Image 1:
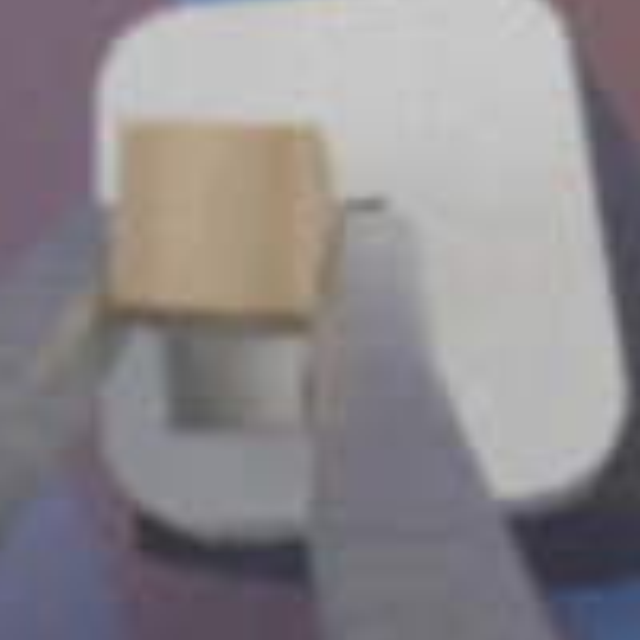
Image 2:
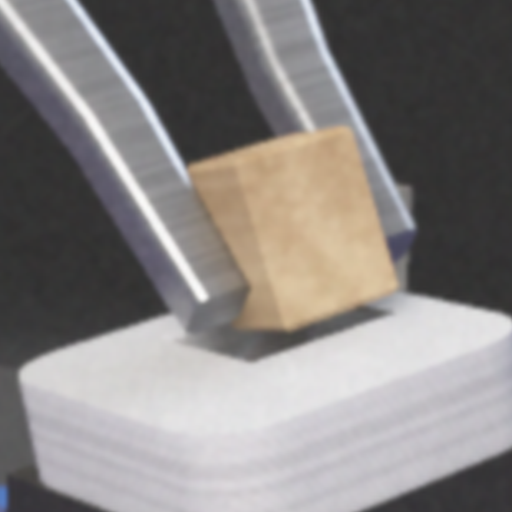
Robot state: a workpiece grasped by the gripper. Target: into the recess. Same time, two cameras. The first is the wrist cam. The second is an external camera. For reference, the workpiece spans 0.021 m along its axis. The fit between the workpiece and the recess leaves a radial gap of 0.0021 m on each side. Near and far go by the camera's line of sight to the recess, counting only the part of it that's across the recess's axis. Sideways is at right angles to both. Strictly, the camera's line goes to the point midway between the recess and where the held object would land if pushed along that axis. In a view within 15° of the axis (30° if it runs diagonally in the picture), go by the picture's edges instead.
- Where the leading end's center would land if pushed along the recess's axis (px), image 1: (250, 259)
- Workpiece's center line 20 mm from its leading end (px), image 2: (269, 156)
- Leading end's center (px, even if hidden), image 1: (247, 253)
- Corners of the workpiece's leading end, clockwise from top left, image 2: (241, 330), (341, 295), (392, 294), (289, 331)
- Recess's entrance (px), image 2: (277, 325)
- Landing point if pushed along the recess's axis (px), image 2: (318, 326)
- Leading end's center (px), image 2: (316, 312)
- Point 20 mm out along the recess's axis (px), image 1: (240, 249)
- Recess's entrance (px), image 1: (280, 317)
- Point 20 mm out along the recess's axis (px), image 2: (249, 169)

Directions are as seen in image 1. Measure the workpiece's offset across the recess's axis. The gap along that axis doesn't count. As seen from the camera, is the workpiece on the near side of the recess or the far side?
far
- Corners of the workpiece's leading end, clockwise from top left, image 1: (172, 174), (328, 178), (325, 333), (165, 327)

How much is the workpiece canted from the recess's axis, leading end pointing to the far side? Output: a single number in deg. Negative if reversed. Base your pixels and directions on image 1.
10

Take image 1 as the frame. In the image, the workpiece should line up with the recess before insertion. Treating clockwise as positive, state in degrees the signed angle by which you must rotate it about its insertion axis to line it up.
-7°

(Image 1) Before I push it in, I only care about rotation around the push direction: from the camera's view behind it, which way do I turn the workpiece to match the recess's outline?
Counterclockwise
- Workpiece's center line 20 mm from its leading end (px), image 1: (214, 219)

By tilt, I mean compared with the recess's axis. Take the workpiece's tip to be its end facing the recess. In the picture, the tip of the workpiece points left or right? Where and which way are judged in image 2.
right

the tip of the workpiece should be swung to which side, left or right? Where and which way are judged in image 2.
left
